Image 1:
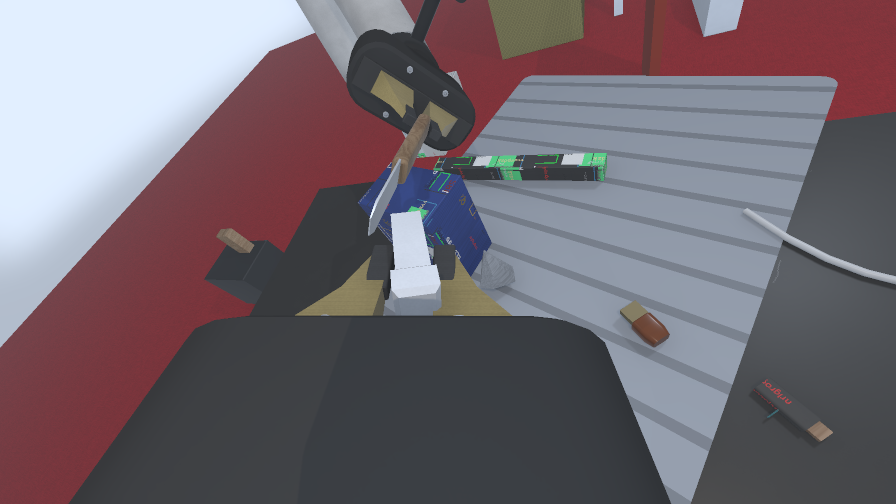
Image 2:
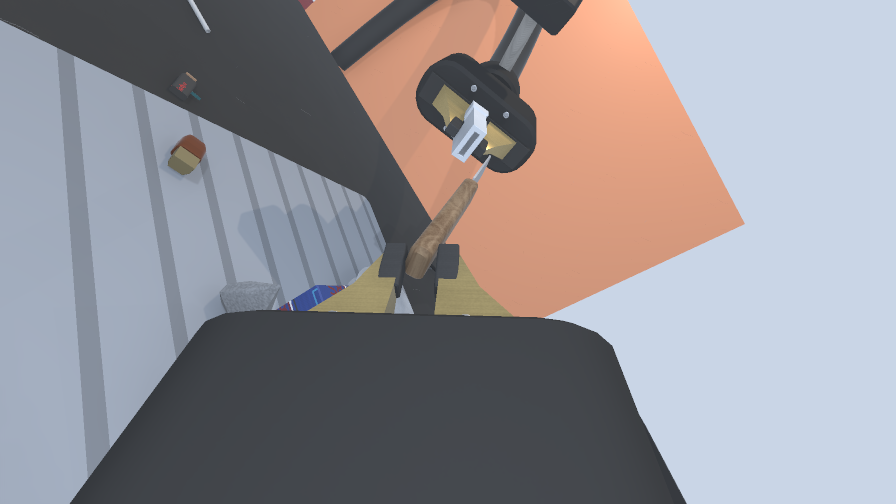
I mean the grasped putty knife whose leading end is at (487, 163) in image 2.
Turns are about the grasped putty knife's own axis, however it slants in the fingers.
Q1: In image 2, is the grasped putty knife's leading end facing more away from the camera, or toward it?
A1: away
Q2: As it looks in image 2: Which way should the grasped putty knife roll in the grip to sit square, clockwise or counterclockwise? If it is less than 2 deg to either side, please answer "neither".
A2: counterclockwise
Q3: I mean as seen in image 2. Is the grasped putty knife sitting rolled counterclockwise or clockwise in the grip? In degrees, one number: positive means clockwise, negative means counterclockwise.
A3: 22.1
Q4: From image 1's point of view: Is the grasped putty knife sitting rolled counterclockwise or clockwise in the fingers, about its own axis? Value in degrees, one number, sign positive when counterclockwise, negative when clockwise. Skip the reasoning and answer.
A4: 22.1
